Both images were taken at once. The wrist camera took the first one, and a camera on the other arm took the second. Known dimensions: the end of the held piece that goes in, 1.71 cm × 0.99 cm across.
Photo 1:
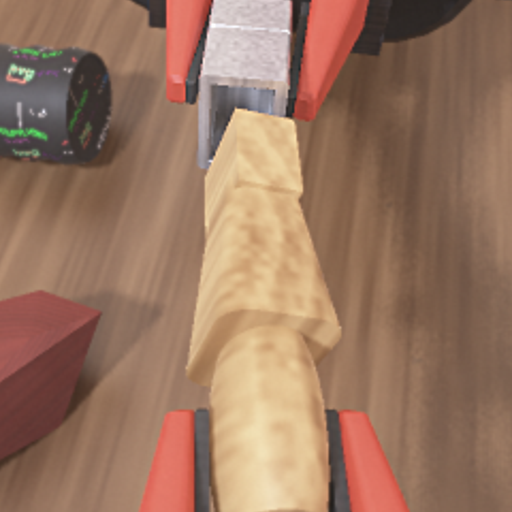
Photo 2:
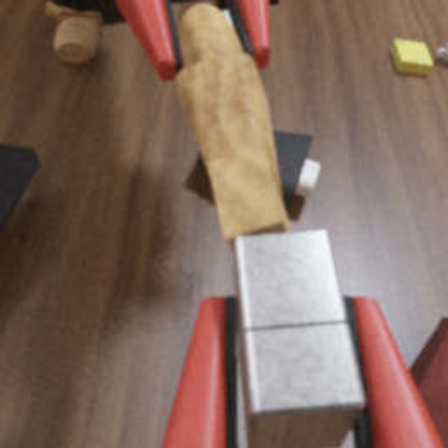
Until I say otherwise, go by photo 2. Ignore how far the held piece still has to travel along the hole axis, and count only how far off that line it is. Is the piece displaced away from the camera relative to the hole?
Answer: Yes
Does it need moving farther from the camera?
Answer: No.
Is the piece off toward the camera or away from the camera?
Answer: away from the camera
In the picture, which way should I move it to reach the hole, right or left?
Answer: right
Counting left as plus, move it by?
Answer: -1.6 mm
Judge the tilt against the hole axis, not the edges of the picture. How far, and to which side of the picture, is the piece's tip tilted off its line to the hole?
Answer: 7° to the right
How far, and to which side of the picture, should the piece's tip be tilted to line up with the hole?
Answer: 7° to the left
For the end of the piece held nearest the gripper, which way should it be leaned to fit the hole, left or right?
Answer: right
